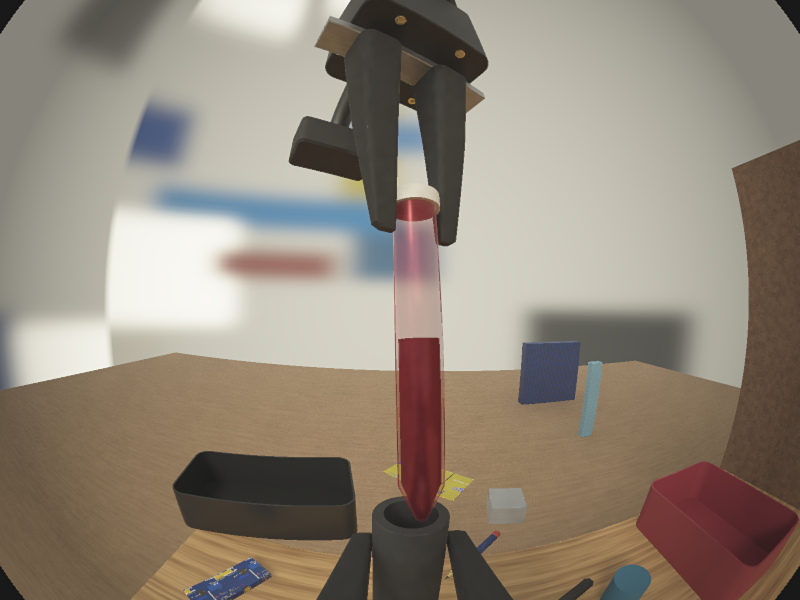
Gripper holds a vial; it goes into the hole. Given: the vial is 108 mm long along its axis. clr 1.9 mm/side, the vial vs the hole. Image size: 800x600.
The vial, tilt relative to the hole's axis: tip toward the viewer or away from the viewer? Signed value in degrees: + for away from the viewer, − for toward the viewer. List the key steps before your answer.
If it were straight, the vial would be seen about 55° from end-on
It's seen about 59° from end-on
Its rear end leans 59 - 55 = 4° away from the viewer, so its tip points toward the viewer
Final answer: -4

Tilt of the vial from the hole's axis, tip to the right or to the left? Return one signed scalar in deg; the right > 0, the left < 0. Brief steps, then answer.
Tip at (421, 518)
50 mm back along its center line: (419, 371)
If it were straight, that would be at (429, 372)
The difference has a component of 10.1 px to the left
At about 3.39 px/mm, that's 10.1 / 3.39 = 3.0 mm
Its rear end leans asin(3.0 / 50) = 3° that way, so its tip points to the right
Final answer: 3

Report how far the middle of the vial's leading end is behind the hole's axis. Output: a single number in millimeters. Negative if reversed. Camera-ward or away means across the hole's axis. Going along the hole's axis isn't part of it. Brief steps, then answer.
Tip at (421, 518), hole at (411, 513)
Gap along the axis ≈ 0.8 mm
Pushed straight in, it lands at (421, 520)
Its miss has a component of 6.9 px toward the viewer
Scale that way ≈ 1.57 px/mm
Offset = 6.9 / 1.57 = 4.4 mm
Final answer: -4.4

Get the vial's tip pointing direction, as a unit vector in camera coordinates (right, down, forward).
[0.02, 0.98, -0.20]

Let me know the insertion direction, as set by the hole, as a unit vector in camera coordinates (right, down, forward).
[-0.03, 0.99, -0.12]

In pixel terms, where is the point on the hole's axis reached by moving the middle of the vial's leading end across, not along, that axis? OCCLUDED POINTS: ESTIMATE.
(411, 511)

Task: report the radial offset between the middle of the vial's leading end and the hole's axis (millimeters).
5.6
